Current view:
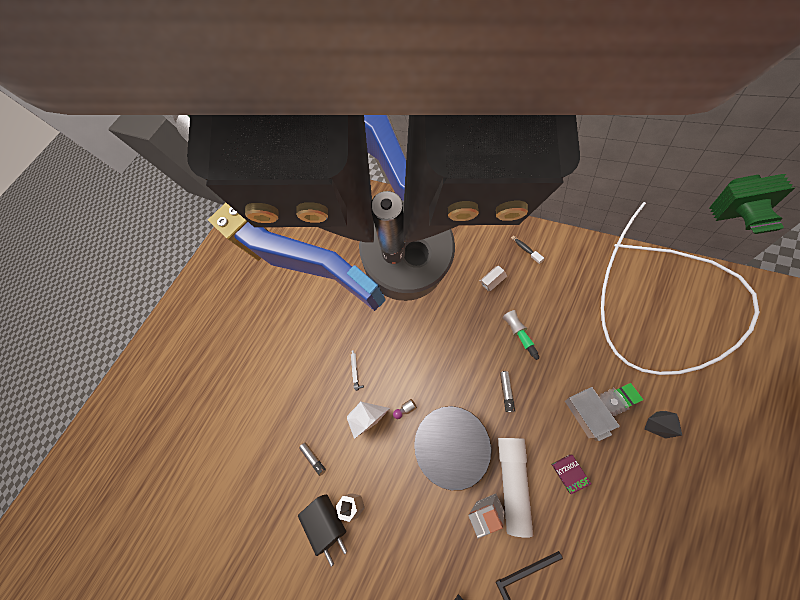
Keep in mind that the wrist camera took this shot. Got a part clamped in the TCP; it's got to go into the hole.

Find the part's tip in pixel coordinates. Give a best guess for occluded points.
(393, 253)
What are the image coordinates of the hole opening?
(416, 252)
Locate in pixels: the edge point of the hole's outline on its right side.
(428, 254)
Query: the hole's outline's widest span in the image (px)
25
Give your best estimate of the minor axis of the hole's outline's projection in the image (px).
24
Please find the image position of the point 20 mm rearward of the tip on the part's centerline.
(390, 235)
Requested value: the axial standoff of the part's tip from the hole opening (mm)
0.6
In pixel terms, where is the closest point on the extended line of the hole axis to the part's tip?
(416, 252)
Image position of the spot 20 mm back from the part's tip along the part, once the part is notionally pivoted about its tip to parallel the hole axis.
(394, 238)
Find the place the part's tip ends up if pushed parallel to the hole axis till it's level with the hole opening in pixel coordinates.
(393, 253)
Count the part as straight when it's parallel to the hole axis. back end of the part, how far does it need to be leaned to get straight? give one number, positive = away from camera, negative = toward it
-3°
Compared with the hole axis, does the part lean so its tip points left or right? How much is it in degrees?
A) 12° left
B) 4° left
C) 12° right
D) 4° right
D
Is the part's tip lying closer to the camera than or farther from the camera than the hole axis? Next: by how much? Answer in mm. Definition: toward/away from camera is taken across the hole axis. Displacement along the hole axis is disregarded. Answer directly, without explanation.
2.0 mm closer
